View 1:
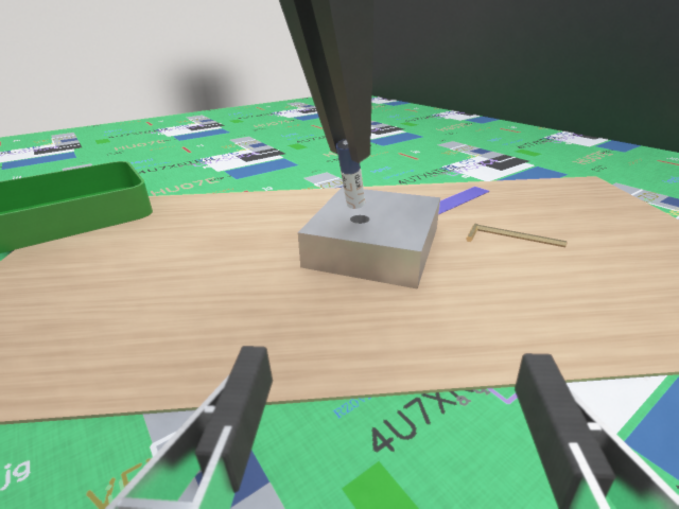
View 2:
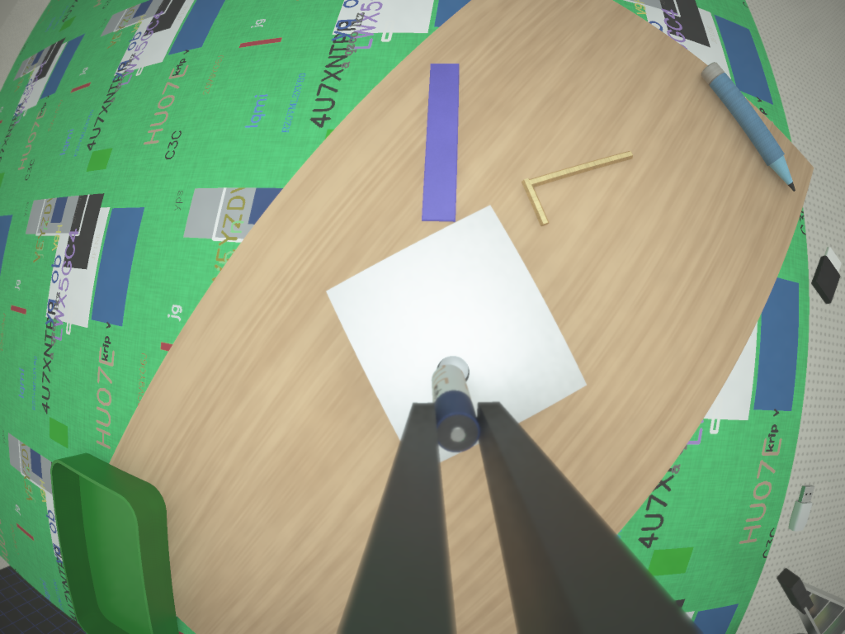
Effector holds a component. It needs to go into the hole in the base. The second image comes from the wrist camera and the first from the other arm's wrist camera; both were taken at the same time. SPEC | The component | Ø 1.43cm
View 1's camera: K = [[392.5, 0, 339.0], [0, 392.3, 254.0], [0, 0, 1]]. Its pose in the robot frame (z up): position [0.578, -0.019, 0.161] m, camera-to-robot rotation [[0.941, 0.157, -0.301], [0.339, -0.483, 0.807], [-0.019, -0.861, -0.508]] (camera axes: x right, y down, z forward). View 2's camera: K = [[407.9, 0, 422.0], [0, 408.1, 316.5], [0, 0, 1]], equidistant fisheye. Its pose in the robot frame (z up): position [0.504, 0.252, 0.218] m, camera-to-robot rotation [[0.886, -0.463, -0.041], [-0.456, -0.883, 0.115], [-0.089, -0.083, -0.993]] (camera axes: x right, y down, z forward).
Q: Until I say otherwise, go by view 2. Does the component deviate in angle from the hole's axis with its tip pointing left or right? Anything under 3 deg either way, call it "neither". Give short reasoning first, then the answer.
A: Tip at [448, 380]
50 mm back along its center line: [457, 433]
If it were straight, that would be at [443, 391]
The difference has a component of 14.0 px right
At about 3.26 px/mm, that's 14.0 / 3.26 = 4.3 mm
Its back end leans asin(4.3 / 50) = 5° that way, so its tip points left
So: left
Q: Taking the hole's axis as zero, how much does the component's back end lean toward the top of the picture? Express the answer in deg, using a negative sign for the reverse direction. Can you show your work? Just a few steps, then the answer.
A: Tip at [448, 380]
50 mm back along its center line: [457, 433]
If it were straight, that would be at [443, 391]
The difference has a component of 42.8 px toward the bottom of the picture
At about 3.2 px/mm, that's 42.8 / 3.2 = 13.4 mm
Its back end leans asin(13.4 / 50) = 16° that way, so its tip points toward the top of the picture
So: -16
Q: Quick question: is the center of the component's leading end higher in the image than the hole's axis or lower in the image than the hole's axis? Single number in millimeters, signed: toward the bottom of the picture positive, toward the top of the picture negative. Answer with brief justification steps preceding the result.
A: Tip at [448, 380], hole at [452, 372]
Gap along the axis ≈ 13.5 mm
Pushed straight in, it lands at [448, 377]
Its miss has a component of 5.5 px toward the bottom of the picture
Scale that way ≈ 2.17 px/mm
Offset = 5.5 / 2.17 = 2.5 mm
So: 2.5
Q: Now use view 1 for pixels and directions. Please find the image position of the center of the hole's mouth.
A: [359, 219]
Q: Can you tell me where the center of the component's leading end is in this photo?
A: [356, 203]
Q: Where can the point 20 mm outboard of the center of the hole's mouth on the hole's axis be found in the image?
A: [360, 194]
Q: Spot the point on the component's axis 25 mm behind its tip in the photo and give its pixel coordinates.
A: [351, 175]
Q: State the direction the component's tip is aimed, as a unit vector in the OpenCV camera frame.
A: [0.16, 0.70, 0.70]
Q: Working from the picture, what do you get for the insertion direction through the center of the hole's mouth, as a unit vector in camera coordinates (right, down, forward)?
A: [0.02, 0.86, 0.51]
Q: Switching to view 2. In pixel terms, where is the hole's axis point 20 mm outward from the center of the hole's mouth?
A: [452, 374]
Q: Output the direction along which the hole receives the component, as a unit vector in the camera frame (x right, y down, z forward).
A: [0.09, 0.08, 0.99]
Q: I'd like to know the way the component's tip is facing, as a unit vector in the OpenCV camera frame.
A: [0.00, -0.19, 0.98]
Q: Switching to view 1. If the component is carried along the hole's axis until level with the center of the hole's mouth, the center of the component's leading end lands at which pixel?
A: [355, 219]
